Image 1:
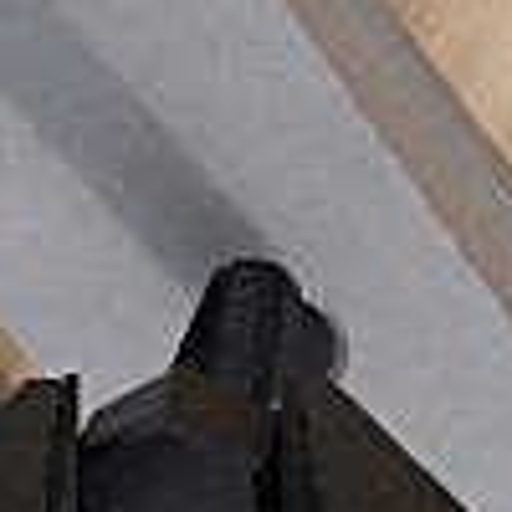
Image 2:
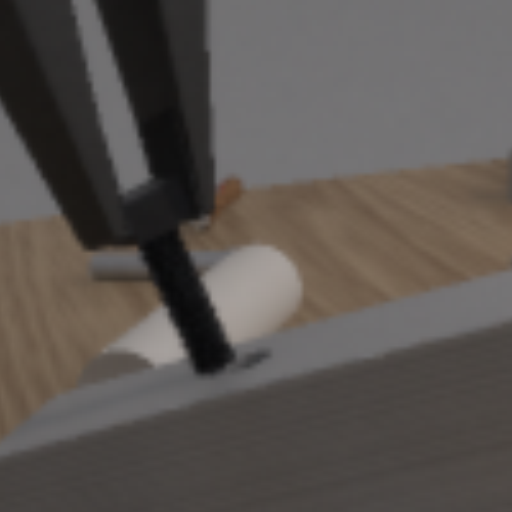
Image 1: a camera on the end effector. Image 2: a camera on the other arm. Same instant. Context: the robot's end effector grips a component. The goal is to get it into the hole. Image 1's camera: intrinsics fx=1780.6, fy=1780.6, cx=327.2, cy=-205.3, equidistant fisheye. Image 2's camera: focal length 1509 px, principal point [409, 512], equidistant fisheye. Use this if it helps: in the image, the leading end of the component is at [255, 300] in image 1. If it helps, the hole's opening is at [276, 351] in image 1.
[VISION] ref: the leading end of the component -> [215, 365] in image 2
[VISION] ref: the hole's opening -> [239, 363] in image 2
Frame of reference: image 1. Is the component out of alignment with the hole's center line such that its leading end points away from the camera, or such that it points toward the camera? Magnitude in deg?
Toward, 3 deg
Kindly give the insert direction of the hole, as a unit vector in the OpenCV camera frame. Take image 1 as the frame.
[0.02, -0.11, 0.99]
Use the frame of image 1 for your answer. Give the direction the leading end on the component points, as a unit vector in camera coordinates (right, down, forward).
[0.13, -0.15, 0.98]
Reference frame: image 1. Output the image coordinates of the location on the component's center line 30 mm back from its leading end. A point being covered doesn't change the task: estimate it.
[178, 494]
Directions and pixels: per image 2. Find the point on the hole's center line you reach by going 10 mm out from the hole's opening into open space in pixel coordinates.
[218, 308]
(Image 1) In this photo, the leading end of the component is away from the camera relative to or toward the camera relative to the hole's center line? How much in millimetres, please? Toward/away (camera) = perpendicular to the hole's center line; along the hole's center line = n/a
Toward, 4.4 mm
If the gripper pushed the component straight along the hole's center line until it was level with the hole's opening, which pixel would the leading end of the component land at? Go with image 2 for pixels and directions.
[216, 368]
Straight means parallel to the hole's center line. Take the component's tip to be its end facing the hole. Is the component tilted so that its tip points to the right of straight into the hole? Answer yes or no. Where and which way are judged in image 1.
yes
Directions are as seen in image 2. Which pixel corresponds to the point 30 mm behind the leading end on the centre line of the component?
[143, 206]
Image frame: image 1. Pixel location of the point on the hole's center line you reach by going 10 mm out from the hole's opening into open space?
[270, 406]
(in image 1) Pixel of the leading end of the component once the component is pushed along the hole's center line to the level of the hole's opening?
[255, 298]
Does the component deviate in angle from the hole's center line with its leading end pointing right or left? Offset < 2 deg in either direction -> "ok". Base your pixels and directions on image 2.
Right
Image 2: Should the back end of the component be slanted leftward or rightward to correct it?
It should be slanted rightward.
